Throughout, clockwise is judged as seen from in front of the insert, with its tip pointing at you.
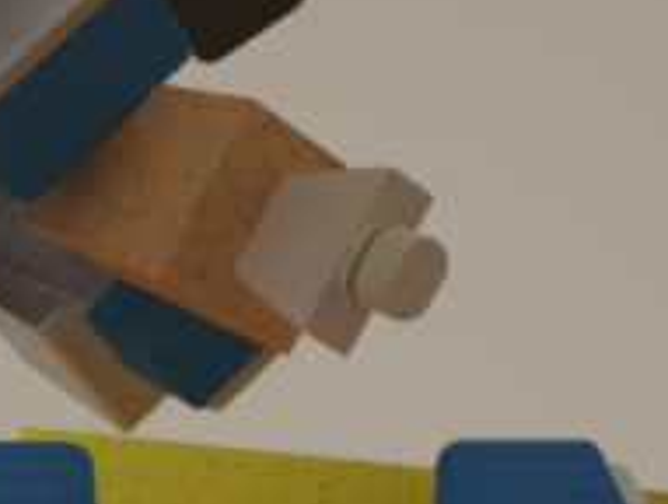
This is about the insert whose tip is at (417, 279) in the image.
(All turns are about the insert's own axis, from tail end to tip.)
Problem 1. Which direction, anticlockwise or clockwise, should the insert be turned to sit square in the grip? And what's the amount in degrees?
20° clockwise
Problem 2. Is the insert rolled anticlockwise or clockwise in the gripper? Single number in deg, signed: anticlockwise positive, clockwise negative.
20
